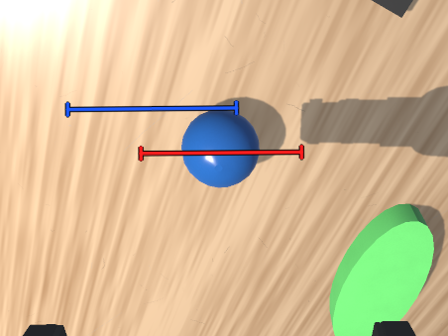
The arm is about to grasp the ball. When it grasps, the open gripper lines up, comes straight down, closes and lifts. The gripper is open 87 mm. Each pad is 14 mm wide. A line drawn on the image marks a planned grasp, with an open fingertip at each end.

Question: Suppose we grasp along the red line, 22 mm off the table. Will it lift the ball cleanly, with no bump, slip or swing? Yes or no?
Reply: Yes
